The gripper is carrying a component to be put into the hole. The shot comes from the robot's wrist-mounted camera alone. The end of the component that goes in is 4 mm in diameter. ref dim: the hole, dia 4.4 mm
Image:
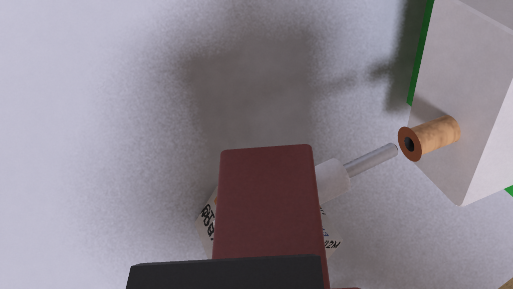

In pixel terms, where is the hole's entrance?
x=409, y=144
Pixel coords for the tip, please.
x=394, y=148
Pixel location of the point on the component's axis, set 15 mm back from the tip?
x=349, y=170
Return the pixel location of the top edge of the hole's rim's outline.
x=406, y=136
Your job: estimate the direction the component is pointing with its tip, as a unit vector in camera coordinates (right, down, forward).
[0.89, -0.38, 0.26]
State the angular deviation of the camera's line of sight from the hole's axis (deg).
59
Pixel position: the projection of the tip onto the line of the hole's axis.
x=394, y=149
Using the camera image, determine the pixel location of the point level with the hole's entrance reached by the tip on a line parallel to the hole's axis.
x=409, y=142
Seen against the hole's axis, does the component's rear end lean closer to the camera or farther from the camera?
closer
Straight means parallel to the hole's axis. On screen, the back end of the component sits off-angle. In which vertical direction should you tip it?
Up
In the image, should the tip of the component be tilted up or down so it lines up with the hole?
down
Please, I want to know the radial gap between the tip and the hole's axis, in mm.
0.5
